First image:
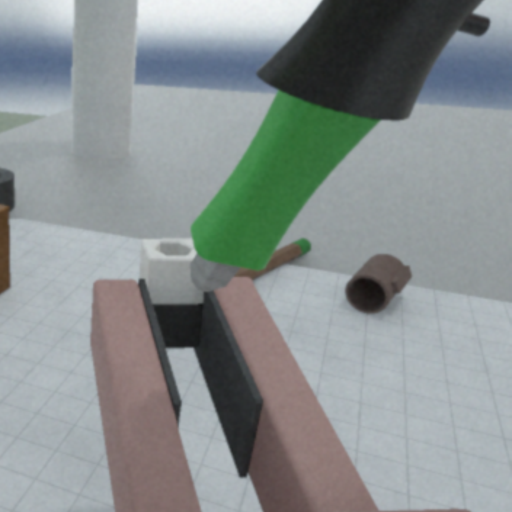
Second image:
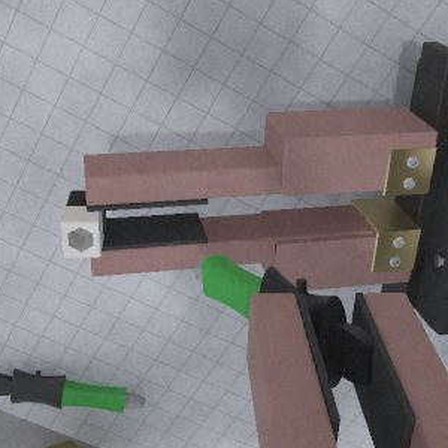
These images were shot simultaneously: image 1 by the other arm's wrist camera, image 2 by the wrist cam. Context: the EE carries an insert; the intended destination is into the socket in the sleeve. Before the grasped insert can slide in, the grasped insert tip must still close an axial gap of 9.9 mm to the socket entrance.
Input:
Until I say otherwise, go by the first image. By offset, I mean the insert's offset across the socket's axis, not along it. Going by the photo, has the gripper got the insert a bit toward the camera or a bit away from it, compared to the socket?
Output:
A bit toward the camera, 38 mm.
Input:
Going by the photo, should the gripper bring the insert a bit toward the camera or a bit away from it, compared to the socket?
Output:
A bit away from the camera, 38 mm.
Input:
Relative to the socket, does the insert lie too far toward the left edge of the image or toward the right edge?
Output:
It lies too far toward the right edge.
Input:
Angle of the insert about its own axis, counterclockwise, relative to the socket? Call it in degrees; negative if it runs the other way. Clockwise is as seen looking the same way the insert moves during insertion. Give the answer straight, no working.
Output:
0
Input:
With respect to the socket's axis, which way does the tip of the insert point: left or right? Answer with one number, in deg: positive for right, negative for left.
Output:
-20
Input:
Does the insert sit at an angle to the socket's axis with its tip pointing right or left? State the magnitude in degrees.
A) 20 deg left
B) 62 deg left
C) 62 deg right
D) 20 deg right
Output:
A
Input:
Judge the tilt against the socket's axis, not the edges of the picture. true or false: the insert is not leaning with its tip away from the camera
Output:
false
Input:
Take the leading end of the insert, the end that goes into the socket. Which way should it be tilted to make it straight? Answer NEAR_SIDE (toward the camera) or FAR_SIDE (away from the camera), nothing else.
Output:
NEAR_SIDE
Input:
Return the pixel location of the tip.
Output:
(201, 283)
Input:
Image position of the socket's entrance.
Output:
(173, 248)
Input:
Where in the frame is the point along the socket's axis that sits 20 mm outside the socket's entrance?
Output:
(179, 166)
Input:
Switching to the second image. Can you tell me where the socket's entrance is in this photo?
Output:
(80, 240)
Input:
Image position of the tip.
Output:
(199, 267)
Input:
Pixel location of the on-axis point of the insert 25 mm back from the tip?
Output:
(239, 289)
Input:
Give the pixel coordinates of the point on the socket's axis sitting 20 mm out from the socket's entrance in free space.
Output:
(72, 274)
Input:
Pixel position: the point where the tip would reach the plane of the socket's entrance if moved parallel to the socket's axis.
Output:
(198, 251)
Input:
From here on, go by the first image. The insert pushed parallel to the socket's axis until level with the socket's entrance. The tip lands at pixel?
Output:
(196, 332)
